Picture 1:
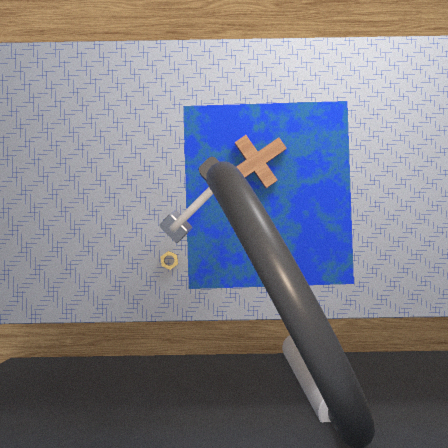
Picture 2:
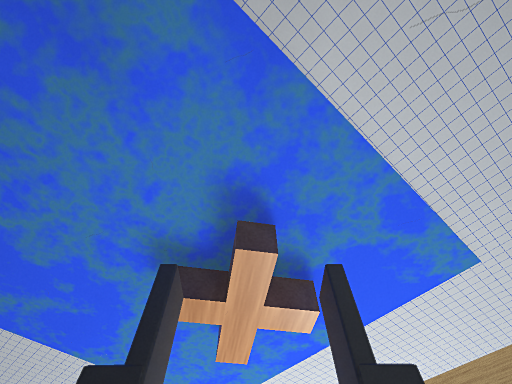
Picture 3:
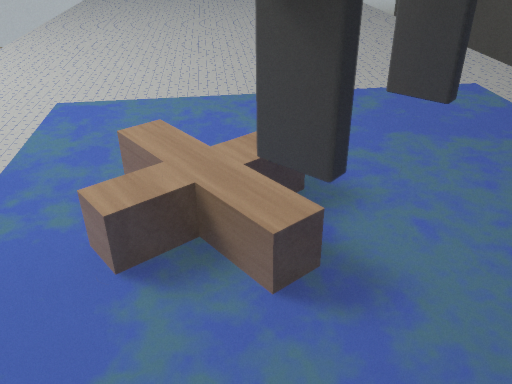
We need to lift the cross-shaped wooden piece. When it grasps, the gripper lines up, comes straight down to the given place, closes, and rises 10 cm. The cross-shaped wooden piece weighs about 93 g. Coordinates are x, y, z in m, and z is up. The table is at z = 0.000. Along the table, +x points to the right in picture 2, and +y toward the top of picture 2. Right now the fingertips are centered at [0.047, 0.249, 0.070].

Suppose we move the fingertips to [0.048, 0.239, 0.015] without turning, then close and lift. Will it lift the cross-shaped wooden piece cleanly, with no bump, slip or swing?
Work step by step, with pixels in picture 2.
Open fingertips: [204, 223] and [304, 223]
Their height above the table: 0.015 m
Way in: clear.
The fingers overlap it by 0.013 m from their tips.
They only catch its edge, so the first finger pushes it aside.
Answer: No.

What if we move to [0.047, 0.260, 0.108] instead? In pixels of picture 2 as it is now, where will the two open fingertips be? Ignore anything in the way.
[152, 350] and [348, 349]

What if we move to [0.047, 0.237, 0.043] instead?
[194, 257] and [309, 257]

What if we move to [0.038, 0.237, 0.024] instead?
[184, 235] and [289, 235]

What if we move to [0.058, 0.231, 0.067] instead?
[209, 301] and [337, 301]

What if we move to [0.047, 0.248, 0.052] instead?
[188, 255] and [314, 255]

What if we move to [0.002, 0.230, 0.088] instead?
[74, 345] and [220, 345]

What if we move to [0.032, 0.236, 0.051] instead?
[165, 270] and [284, 270]

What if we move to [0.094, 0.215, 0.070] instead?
[282, 327] and [405, 326]
